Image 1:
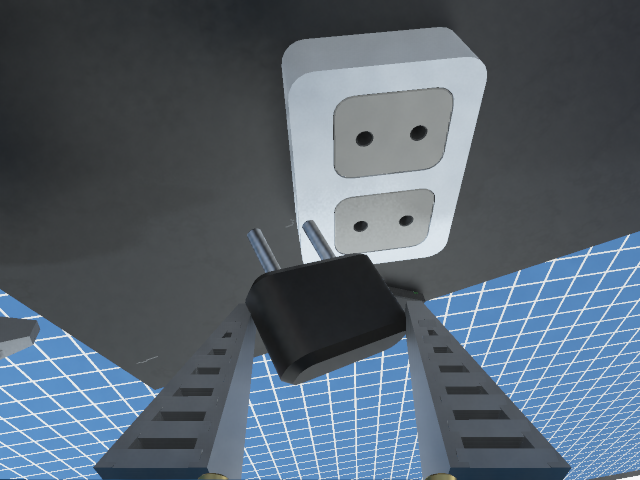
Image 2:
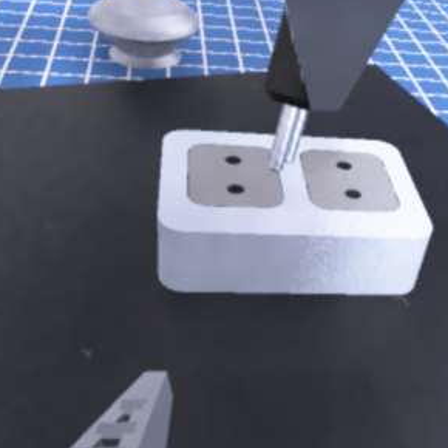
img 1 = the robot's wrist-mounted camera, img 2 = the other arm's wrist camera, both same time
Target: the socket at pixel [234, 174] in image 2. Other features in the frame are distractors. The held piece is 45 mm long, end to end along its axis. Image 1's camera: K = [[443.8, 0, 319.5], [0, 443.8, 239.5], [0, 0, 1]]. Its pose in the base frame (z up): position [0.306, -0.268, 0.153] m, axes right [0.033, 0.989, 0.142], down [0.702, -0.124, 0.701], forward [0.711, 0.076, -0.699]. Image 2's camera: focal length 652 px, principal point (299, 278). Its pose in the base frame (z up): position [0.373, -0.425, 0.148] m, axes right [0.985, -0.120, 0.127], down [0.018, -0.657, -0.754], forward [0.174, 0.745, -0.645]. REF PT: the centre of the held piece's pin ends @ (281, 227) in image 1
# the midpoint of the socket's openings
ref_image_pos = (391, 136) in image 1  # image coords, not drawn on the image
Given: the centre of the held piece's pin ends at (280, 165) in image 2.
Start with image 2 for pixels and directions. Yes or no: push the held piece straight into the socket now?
No. Swing the held piece's tail end 10 degrees to the left and 21 degrees toward the viewer, pivoting on its tip. Roll it 20 degrees anticlockwise, as seen from its tail end. Shift the held piece 13.9 mm to the left and 39.9 mm away from the viewer. Then guide it straight in.

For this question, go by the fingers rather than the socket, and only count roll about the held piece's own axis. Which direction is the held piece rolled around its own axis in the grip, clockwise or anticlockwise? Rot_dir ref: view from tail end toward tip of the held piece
clockwise
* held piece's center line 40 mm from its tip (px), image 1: (344, 340)
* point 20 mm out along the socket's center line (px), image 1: (408, 170)
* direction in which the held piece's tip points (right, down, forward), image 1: [-0.46, -0.76, 0.47]
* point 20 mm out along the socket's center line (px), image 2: (238, 122)
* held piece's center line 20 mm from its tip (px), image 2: (300, 94)
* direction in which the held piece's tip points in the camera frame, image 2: [-0.29, 0.90, 0.32]
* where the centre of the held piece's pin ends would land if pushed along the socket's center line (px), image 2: (270, 247)
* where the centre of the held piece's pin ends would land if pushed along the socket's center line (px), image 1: (274, 170)
